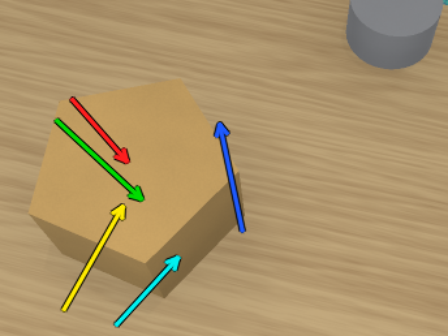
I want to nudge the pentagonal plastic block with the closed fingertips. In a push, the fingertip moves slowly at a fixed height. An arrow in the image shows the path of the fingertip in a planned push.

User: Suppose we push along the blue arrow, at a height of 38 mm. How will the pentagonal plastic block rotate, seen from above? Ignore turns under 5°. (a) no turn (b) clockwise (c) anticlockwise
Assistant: c
